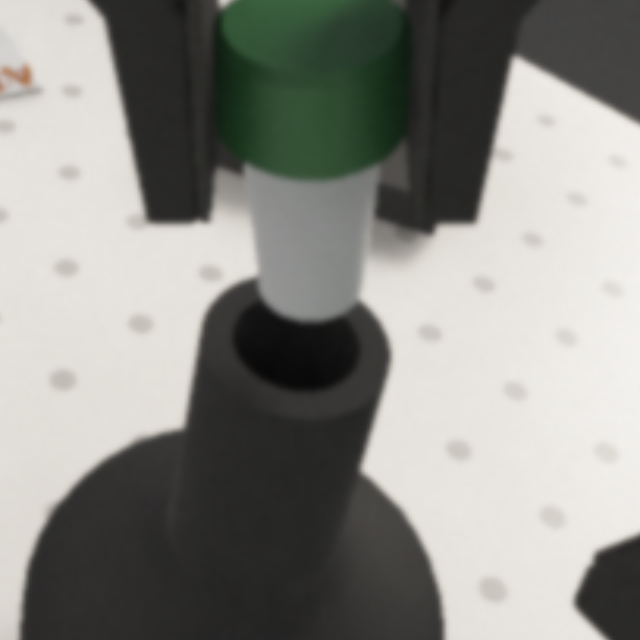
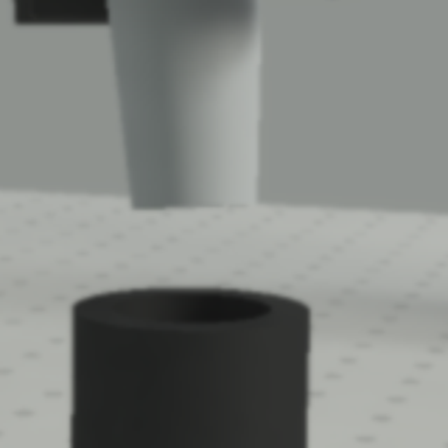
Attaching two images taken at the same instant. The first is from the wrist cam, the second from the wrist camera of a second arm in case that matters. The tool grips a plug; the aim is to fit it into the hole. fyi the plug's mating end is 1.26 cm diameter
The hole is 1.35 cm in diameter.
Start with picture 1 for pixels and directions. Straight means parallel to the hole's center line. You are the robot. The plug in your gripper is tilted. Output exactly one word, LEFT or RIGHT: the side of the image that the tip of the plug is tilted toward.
RIGHT
